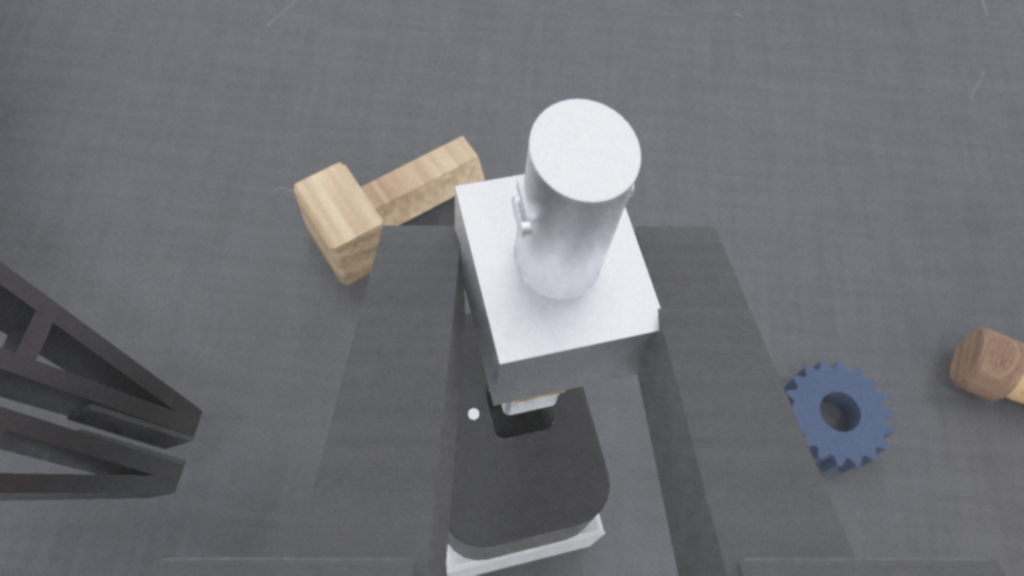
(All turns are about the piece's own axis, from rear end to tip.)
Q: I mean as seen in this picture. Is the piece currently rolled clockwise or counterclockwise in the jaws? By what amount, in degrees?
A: 14 degrees counterclockwise

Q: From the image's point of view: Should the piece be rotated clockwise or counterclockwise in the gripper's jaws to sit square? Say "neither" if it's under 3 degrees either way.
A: Clockwise

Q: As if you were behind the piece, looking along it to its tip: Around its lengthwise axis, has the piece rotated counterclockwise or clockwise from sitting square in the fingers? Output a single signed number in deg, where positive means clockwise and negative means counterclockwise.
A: -14

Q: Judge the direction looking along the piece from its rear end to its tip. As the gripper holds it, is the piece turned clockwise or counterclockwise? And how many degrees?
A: 14 degrees counterclockwise
